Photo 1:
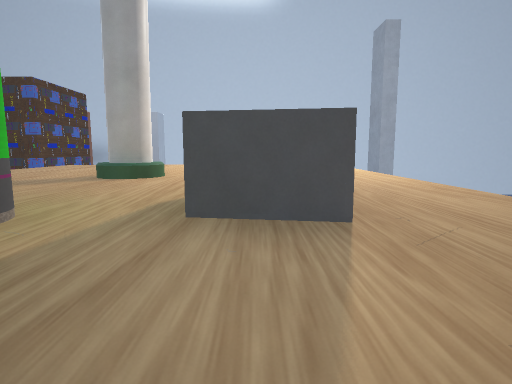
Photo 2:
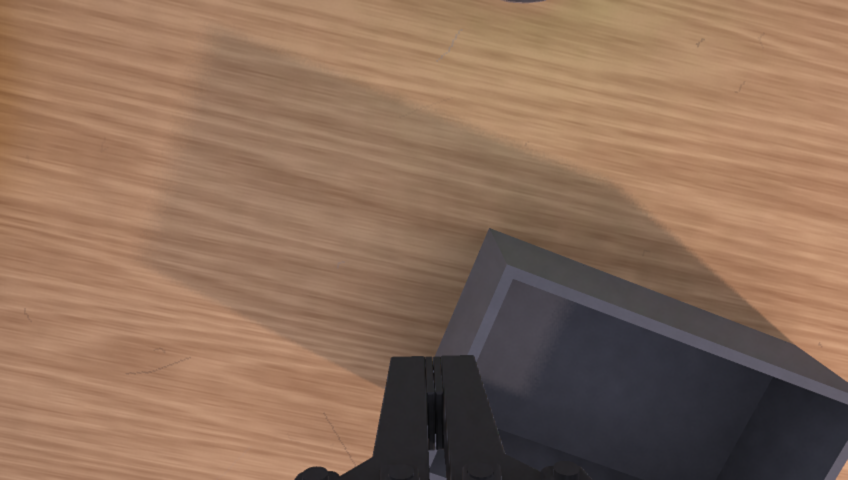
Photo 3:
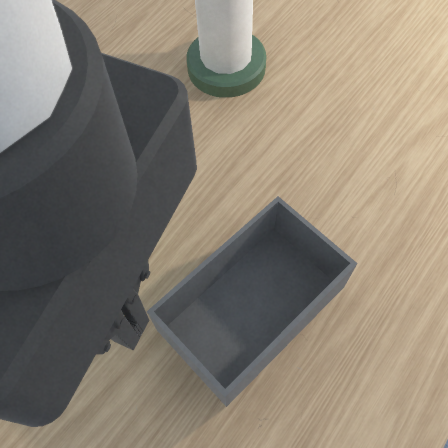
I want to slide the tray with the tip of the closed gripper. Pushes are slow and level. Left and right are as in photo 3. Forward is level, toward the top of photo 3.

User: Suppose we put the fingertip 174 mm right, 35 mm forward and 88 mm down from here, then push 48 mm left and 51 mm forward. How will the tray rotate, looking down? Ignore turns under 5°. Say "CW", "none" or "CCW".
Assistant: CCW
